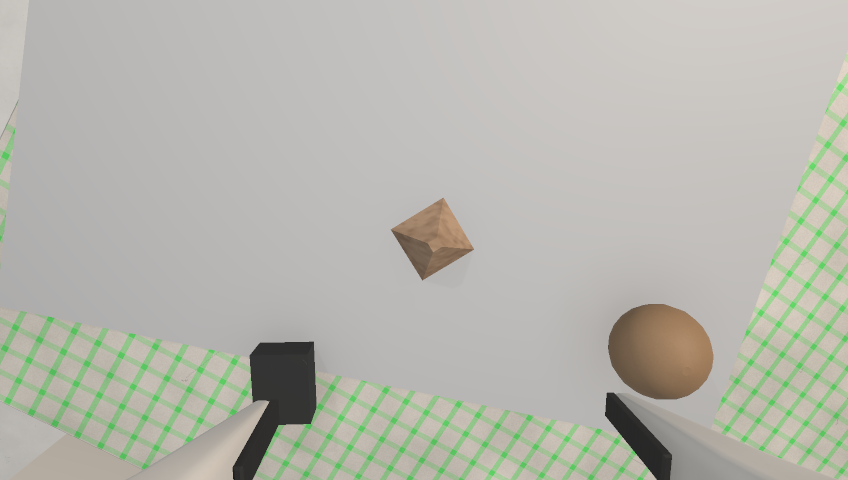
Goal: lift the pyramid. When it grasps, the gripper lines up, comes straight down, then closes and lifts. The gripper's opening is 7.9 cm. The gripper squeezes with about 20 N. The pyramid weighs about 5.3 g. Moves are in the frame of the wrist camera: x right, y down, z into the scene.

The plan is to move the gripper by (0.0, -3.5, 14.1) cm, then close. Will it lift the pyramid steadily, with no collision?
No.
